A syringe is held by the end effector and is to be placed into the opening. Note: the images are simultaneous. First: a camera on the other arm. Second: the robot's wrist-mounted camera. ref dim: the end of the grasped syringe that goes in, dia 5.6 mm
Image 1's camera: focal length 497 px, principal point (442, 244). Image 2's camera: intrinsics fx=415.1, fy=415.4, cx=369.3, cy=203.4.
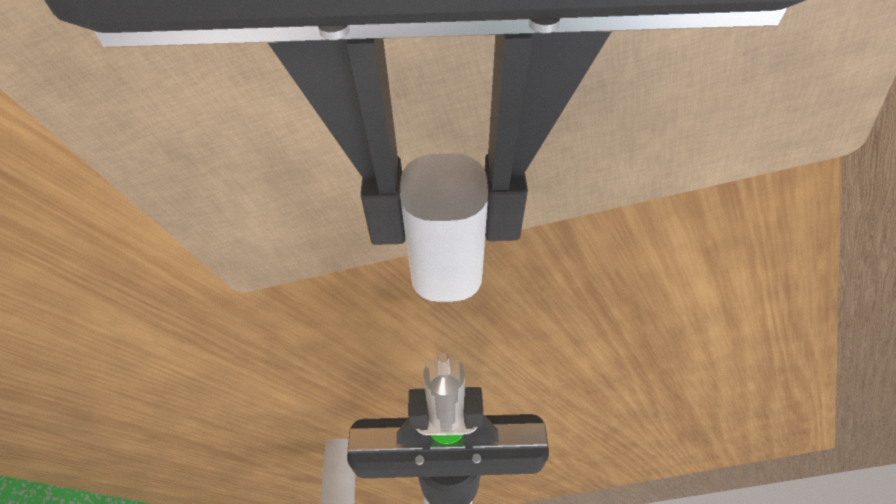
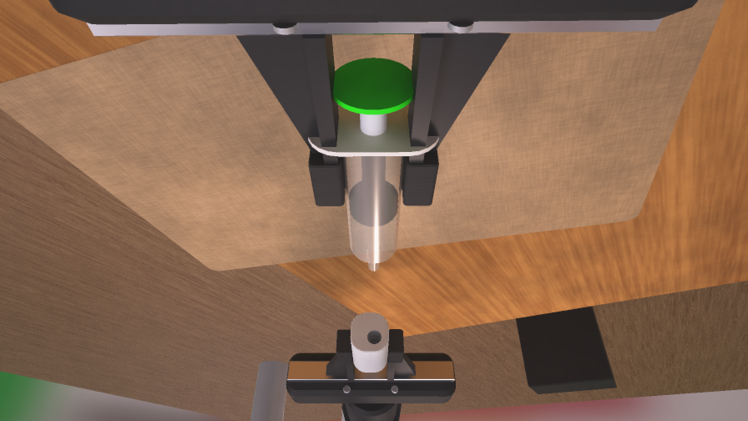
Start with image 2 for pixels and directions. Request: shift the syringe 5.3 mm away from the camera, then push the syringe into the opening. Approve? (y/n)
No. That move goes the wrong way. Shift the syringe 5.3 mm towards the camera. Then push it straight in.
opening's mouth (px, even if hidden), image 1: (438, 278)
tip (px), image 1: (443, 357)
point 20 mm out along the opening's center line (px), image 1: (440, 311)
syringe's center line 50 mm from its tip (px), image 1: (445, 397)
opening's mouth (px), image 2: (374, 337)
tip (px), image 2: (373, 266)
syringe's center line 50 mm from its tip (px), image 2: (373, 191)
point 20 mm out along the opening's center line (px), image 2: (374, 323)
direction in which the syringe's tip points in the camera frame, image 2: [0.01, 0.63, 0.78]
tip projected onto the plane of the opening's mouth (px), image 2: (374, 327)
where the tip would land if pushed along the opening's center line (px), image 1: (438, 264)
